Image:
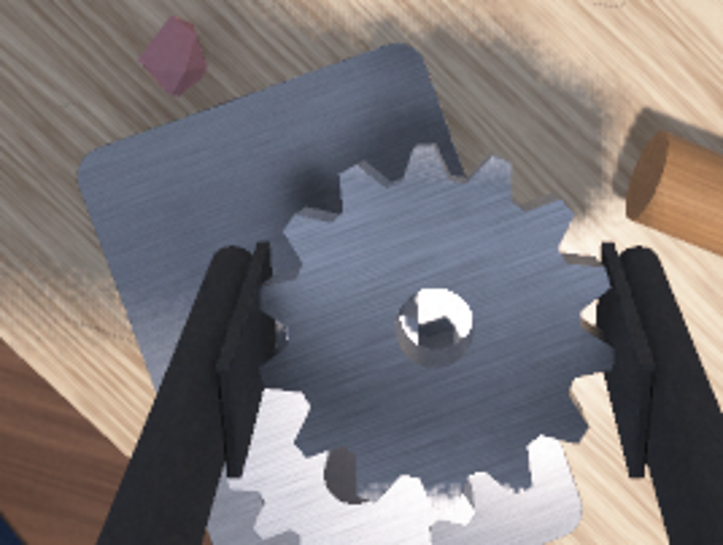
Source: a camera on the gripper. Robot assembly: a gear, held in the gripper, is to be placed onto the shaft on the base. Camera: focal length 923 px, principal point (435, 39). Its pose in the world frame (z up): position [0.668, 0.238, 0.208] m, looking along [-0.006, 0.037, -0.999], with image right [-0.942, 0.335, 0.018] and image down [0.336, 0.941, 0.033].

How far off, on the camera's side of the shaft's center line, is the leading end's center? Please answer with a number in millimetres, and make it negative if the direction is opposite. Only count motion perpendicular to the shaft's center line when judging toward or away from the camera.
41
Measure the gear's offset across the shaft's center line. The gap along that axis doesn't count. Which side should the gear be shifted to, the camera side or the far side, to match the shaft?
The far side, 41 mm.
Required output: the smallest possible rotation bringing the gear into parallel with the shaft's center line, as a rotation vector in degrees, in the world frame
[-6, -1, 0]
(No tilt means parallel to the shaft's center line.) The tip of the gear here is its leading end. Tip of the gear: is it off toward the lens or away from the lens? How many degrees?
Away from the lens, 5°
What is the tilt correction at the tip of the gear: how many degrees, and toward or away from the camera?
5° toward the camera
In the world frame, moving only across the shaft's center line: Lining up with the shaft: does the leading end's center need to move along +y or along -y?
+y
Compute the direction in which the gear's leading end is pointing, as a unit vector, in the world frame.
[-0.01, 0.11, -0.99]
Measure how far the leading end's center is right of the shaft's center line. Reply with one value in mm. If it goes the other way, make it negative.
13
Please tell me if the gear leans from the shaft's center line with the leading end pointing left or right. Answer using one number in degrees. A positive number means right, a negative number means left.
3
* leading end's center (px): (436, 312)
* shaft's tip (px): (354, 474)
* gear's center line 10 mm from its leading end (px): (434, 326)
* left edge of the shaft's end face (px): (323, 472)
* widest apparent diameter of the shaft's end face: 62 px
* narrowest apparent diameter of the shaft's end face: 60 px
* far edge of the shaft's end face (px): (352, 504)
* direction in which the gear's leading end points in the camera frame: [0.03, 0.06, 1.00]
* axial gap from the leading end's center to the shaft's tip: 22 mm
